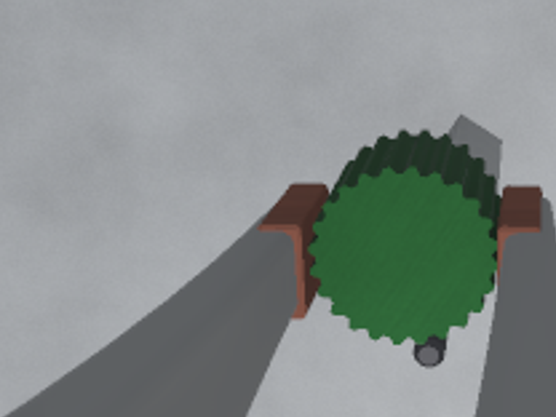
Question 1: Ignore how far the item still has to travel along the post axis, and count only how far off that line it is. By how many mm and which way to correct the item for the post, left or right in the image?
7.2 mm right
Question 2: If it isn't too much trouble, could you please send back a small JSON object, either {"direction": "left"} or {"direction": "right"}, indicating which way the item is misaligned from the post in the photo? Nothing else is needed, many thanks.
{"direction": "left"}
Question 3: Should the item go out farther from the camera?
Yes
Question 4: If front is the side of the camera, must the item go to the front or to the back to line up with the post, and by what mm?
To the back, 25.6 mm.
